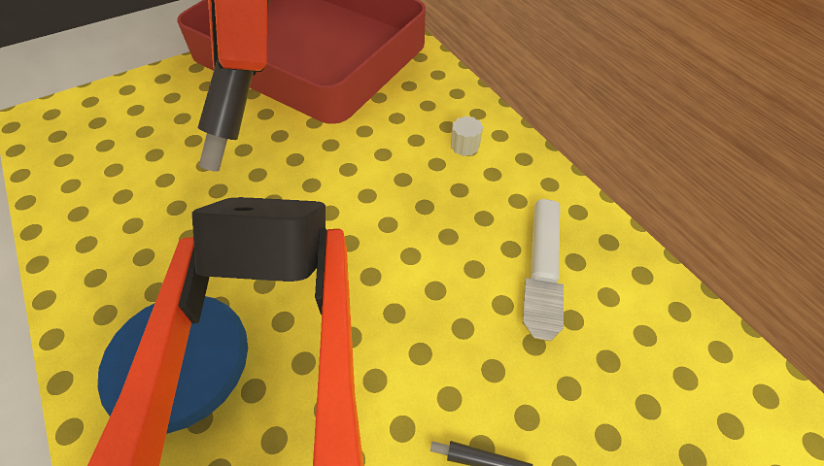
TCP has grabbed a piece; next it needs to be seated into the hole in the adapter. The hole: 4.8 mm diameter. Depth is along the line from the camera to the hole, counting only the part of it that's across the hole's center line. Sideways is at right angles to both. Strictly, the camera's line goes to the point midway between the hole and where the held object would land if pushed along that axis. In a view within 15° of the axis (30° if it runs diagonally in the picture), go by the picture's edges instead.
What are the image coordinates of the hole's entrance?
(243, 208)
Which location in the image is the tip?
(209, 168)
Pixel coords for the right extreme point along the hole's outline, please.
(253, 208)
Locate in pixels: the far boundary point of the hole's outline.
(243, 207)
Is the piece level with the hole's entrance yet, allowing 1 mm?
No
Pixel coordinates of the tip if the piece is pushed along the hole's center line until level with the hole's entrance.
(211, 213)
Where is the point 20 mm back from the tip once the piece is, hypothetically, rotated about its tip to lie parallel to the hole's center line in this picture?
(204, 79)
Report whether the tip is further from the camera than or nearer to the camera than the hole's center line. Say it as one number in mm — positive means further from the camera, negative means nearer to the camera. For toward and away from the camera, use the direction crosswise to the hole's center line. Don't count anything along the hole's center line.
-6
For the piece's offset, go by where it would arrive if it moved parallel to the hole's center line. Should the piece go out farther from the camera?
Yes
